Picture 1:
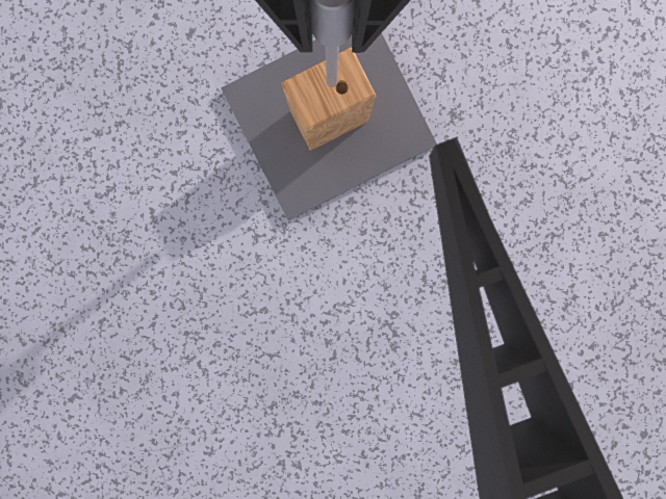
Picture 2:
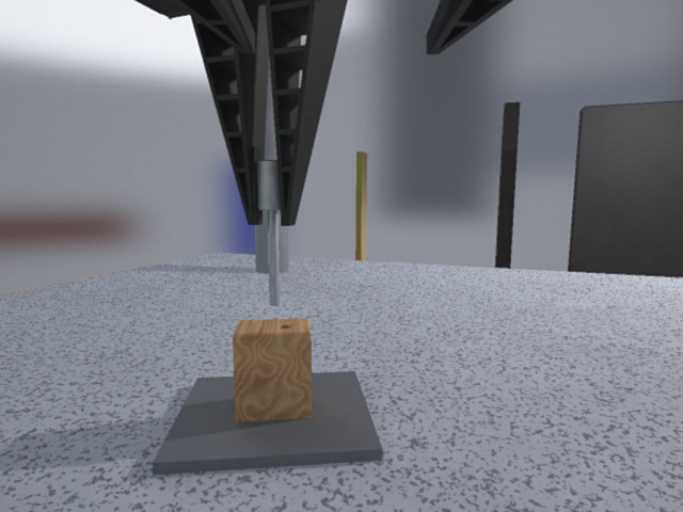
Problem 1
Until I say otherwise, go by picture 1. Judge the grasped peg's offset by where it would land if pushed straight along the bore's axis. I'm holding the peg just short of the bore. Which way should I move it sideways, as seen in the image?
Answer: Right.
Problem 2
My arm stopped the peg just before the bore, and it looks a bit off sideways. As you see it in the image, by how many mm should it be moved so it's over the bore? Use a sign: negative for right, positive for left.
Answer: -4 mm
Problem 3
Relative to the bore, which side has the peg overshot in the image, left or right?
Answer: Left
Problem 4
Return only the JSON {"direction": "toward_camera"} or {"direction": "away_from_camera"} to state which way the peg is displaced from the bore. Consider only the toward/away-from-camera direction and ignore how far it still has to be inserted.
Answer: {"direction": "toward_camera"}
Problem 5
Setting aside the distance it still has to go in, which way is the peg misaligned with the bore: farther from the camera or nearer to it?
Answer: Nearer
